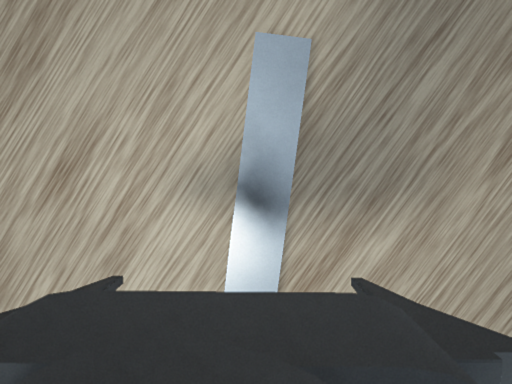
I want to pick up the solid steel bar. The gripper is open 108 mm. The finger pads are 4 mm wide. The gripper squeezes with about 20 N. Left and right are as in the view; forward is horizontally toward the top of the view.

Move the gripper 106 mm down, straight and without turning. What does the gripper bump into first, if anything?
Nothing

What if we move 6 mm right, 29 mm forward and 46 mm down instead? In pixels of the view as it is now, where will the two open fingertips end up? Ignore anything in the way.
(166, 205) and (338, 206)

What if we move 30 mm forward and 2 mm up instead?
(118, 218) and (354, 220)

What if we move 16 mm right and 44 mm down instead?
(181, 251) and (352, 253)

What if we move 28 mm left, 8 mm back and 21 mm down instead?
(91, 277) and (287, 279)

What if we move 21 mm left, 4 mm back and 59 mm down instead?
(134, 250) and (291, 251)

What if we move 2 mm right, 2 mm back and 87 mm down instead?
(178, 237) and (316, 238)

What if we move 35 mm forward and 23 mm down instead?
(141, 200) and (338, 201)

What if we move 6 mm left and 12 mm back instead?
(112, 304) and (337, 305)
